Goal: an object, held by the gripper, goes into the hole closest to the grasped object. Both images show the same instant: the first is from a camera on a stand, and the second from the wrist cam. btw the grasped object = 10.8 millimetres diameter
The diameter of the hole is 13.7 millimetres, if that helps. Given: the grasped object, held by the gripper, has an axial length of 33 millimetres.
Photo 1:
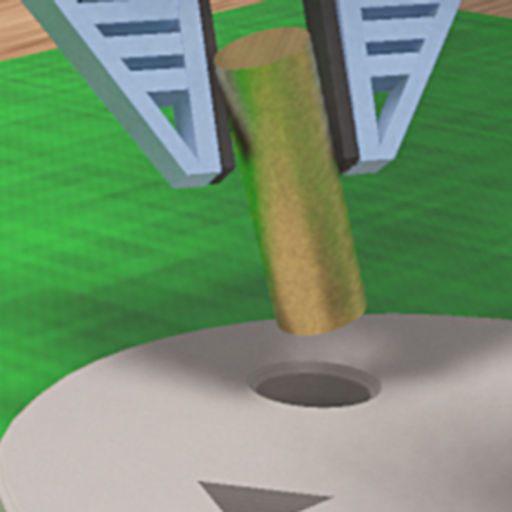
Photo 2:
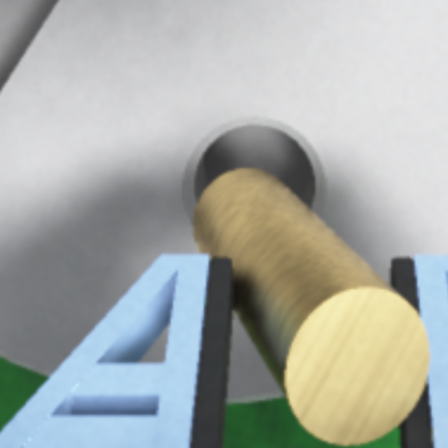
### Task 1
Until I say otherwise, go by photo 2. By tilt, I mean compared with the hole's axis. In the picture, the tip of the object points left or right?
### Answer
left
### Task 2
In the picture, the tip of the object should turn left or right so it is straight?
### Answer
right
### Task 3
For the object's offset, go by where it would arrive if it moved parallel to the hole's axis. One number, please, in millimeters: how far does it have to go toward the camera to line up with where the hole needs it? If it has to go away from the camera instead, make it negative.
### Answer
+0.7 mm
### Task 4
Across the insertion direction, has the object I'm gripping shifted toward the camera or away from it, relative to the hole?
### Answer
It has shifted away from the camera.
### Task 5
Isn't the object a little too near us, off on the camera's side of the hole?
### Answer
No
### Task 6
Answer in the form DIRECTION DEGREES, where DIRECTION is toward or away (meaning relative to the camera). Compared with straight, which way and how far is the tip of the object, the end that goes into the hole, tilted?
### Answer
away 5
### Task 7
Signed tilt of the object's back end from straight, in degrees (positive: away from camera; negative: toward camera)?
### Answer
-5°
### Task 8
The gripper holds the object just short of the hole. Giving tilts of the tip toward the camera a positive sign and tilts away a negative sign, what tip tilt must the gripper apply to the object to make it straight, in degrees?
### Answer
+5°
